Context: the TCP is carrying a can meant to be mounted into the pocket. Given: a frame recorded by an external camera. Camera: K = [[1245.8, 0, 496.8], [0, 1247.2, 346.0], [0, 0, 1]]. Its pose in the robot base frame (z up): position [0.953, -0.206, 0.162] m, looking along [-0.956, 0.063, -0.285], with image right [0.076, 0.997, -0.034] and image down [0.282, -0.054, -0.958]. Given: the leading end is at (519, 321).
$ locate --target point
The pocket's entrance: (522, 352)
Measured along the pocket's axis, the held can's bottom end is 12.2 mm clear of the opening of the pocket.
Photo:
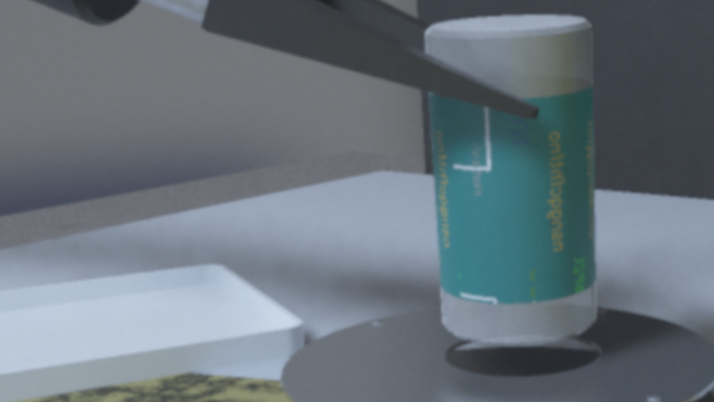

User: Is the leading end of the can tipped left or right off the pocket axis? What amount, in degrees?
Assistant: 1 degree right
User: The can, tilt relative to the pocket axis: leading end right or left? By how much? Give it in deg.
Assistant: 1 degree right
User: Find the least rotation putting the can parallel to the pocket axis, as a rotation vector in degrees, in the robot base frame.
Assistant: [-1, -3, 0]
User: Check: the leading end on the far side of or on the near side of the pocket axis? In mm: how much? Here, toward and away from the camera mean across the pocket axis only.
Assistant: Can't tell exactly from this view: somewhere between 3 mm to the near side and 7 mm to the far side. A closer look or another angle would help.
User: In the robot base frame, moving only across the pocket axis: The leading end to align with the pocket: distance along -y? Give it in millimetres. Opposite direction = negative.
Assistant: -1
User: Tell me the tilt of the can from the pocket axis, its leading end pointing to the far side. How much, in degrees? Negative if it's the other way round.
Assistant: +3
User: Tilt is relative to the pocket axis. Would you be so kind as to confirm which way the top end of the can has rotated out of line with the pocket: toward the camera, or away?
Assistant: Toward
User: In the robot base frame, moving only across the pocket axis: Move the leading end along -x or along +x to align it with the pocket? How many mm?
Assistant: 0 mm
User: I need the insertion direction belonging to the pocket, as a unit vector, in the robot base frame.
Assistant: [0.00, 0.00, -1.00]
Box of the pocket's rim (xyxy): [444, 330, 601, 376]
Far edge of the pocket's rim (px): (521, 330)
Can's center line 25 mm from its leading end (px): (517, 258)
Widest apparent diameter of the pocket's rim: 156 px
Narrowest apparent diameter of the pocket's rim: 45 px
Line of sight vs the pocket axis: 73 degrees
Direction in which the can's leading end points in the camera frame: [0.04, 0.94, 0.34]
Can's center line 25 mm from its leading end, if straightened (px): (517, 258)
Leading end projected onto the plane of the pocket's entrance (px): (520, 352)
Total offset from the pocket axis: 1 mm
